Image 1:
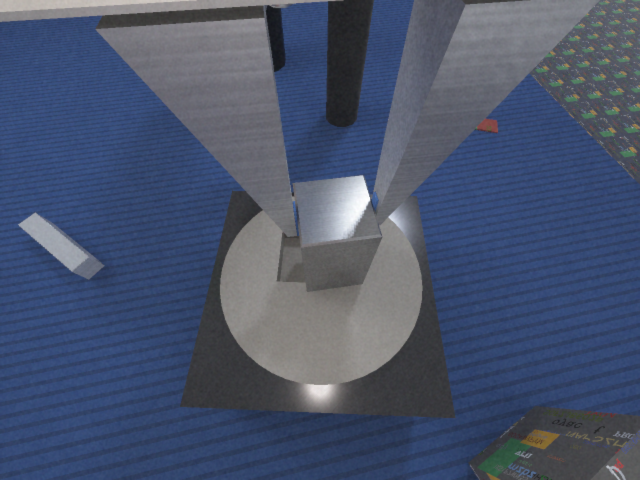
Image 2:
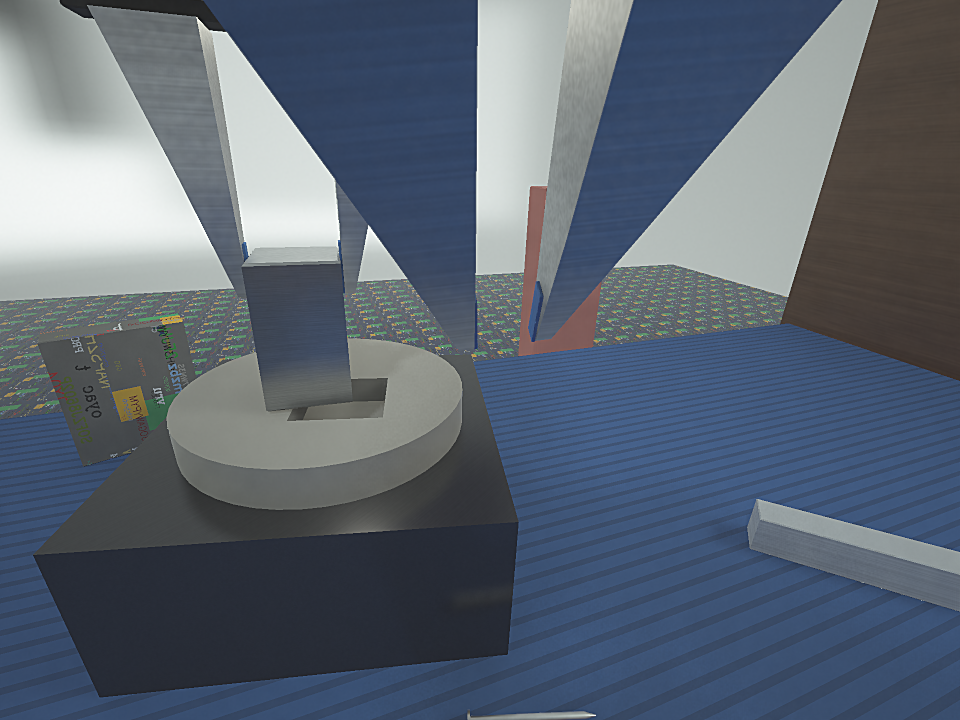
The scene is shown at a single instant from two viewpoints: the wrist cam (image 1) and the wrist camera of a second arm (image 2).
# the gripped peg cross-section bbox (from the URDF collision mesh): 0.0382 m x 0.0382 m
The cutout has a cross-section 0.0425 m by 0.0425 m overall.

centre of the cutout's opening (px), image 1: (308, 254)
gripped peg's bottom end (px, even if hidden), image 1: (330, 263)
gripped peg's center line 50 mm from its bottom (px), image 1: (333, 226)
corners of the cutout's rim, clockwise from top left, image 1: (282, 229), (337, 230), (337, 283), (276, 281)
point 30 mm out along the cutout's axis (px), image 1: (307, 234)
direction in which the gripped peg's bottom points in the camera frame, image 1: [0.00, 0.48, 0.88]
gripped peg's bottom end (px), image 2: (311, 389)
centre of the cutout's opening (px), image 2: (342, 397)
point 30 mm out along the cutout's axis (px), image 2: (336, 341)
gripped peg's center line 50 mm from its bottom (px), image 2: (299, 293)
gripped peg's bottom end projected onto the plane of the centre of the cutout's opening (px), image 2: (311, 392)
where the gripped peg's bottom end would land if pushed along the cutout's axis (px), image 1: (330, 263)

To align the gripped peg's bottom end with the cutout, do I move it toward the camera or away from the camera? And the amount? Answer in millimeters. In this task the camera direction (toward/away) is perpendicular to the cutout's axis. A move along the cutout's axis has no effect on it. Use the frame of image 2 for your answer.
toward, 9.8 mm

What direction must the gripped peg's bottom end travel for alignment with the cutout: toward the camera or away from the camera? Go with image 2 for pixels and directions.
toward

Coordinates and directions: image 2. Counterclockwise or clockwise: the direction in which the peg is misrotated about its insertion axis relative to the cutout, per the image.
counterclockwise

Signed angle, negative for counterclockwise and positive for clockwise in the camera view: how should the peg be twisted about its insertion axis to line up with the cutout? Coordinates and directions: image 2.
10°

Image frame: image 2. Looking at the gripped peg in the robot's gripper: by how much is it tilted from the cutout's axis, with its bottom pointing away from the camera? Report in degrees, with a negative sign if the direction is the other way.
0
